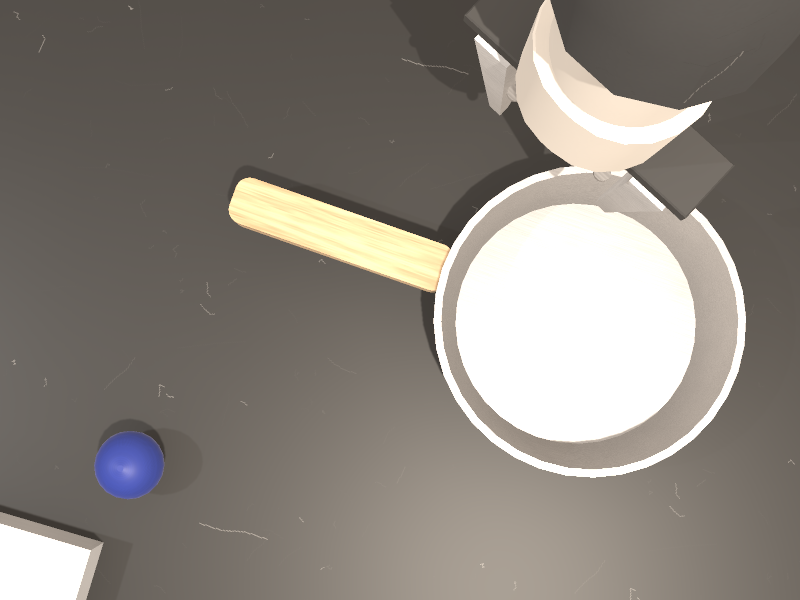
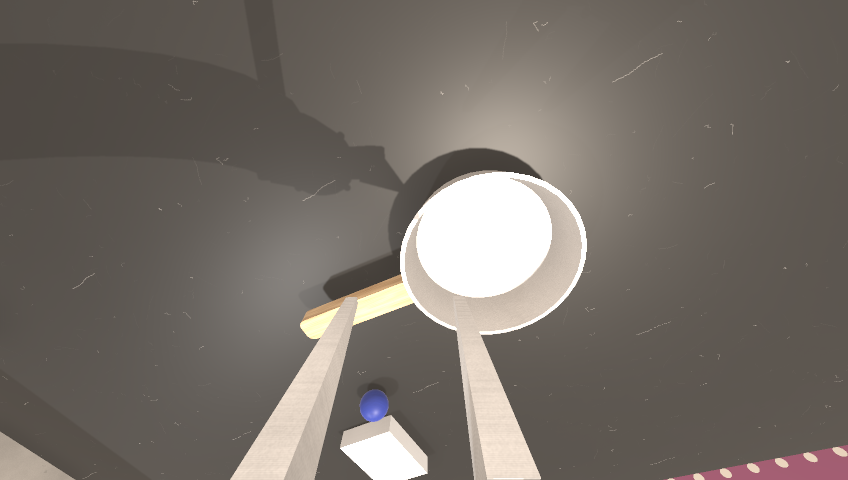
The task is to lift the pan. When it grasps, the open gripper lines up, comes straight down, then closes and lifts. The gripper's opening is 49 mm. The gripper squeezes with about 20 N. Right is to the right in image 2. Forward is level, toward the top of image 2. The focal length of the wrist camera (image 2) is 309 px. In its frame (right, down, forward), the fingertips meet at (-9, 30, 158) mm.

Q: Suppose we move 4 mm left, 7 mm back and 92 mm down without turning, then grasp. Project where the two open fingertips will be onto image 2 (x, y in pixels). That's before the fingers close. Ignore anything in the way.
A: (375, 235) and (437, 235)

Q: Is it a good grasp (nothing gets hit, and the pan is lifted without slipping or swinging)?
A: No

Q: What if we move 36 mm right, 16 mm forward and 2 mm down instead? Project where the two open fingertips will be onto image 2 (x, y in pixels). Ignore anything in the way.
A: (427, 271) and (526, 270)
